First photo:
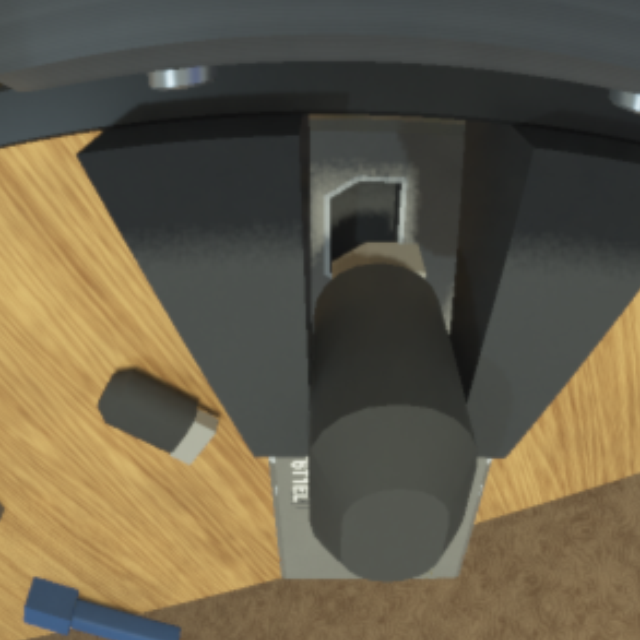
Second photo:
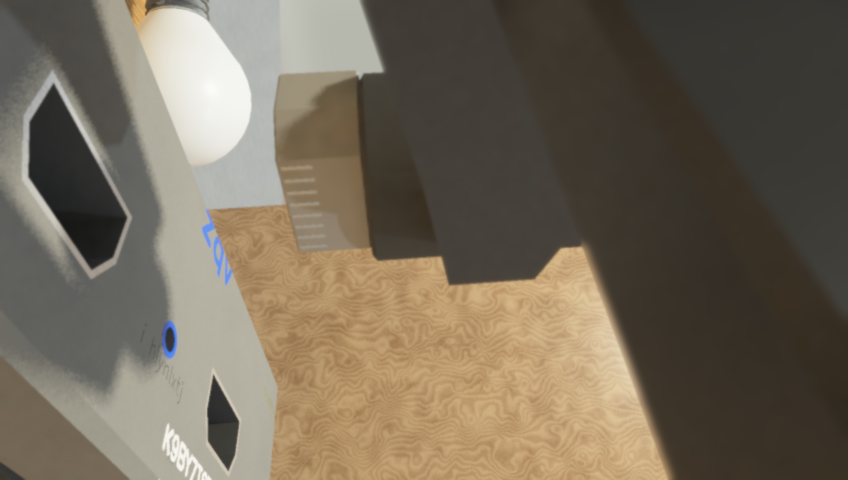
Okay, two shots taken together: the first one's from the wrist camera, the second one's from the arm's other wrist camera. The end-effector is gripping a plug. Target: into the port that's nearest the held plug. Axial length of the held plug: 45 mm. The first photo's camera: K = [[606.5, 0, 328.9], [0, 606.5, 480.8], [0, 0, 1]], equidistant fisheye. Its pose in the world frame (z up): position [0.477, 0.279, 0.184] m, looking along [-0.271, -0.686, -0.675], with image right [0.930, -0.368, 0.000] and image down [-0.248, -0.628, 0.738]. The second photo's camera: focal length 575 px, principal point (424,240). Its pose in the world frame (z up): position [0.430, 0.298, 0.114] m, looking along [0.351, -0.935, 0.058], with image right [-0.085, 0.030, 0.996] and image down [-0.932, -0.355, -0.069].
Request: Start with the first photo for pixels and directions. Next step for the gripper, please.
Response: It's lined up and straight, so slide it straight in.
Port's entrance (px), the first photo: (364,236)
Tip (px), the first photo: (372,305)
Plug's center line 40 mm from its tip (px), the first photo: (390,501)
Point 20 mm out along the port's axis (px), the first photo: (369,286)
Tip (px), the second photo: (290,177)
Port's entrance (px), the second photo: (79,190)
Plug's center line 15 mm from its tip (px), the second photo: (406,170)
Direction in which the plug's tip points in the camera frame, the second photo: [-1.00, 0.07, -0.06]
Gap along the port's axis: 26 mm
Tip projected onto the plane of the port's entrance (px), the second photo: (79,190)
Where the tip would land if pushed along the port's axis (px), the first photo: (364,236)

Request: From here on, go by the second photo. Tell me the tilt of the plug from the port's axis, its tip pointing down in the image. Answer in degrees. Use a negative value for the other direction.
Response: 0

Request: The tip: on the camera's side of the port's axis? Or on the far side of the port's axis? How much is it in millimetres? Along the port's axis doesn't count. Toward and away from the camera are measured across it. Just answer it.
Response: 0 mm
